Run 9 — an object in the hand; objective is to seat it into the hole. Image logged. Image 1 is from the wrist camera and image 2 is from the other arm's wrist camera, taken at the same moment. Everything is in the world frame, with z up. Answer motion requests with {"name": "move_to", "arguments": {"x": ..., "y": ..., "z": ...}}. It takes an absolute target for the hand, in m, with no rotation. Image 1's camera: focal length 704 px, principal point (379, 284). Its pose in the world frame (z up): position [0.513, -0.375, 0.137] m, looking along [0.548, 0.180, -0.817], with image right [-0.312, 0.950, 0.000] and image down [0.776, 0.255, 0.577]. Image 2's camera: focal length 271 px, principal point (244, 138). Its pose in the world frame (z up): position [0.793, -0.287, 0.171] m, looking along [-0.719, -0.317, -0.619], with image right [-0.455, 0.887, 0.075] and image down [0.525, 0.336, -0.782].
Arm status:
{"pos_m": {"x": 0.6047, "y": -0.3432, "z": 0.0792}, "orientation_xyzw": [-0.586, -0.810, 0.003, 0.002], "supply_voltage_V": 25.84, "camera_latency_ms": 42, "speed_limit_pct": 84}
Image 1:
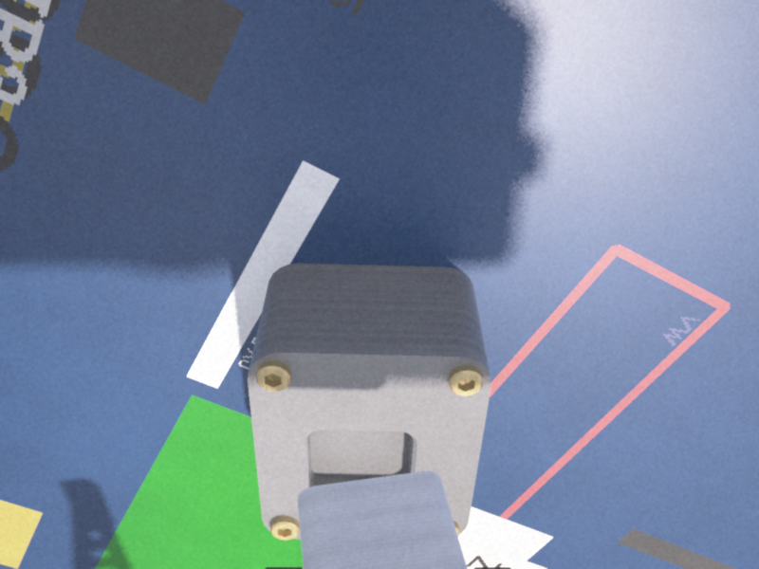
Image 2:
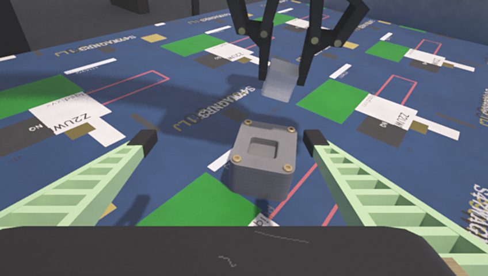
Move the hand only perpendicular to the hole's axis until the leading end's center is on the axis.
{"name": "move_to", "arguments": {"x": 0.6326, "y": -0.3372, "z": 0.0792}}

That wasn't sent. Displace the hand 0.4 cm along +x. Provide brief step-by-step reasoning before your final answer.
Now at {"x": 0.6047, "y": -0.3432, "z": 0.0792}
Move by {"x": 0.0040, "y": 0.0000, "z": 0.0000}
x: 0.6047 + 0.0040 = 0.6087
y: -0.3432 + 0.0000 = -0.3432
z: 0.0792 + 0.0000 = 0.0792
Answer: {"name": "move_to", "arguments": {"x": 0.6087, "y": -0.3432, "z": 0.0792}}
